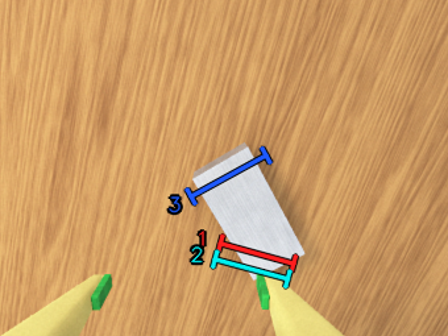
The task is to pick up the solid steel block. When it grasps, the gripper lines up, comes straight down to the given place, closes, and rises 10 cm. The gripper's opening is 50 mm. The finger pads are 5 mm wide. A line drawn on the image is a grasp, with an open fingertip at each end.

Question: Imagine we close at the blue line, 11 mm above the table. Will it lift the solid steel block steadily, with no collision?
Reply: Yes.
